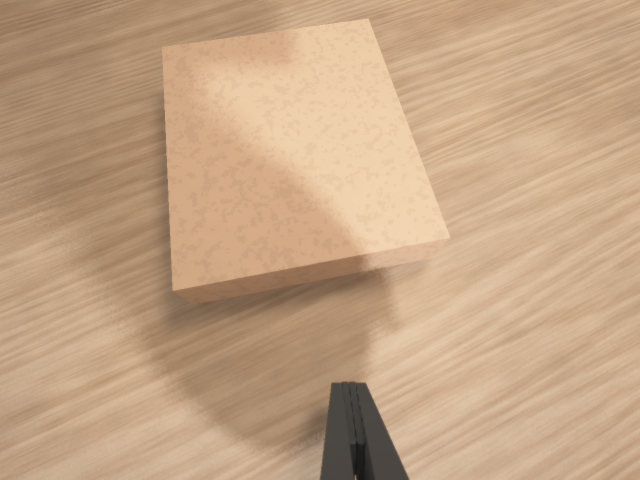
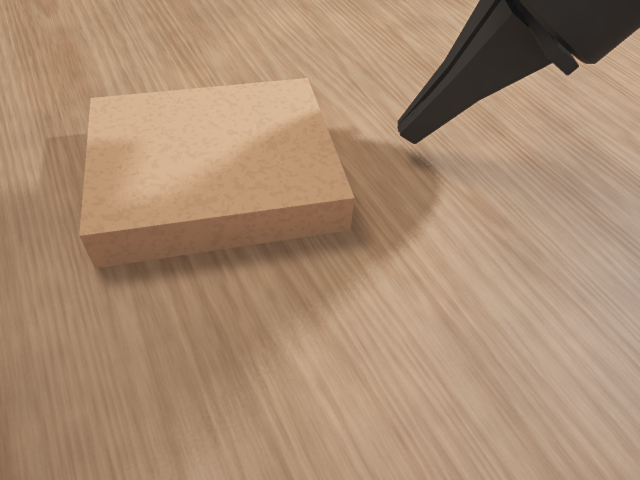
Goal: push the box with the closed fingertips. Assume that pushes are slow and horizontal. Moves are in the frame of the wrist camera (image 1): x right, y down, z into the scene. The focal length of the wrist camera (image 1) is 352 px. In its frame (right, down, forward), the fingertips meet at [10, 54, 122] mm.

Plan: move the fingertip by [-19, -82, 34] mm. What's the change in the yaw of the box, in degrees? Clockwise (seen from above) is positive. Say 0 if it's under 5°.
0

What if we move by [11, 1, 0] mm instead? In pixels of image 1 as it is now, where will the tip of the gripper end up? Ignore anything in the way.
[378, 400]

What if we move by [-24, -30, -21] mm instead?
[270, 324]

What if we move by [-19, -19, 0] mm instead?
[291, 342]
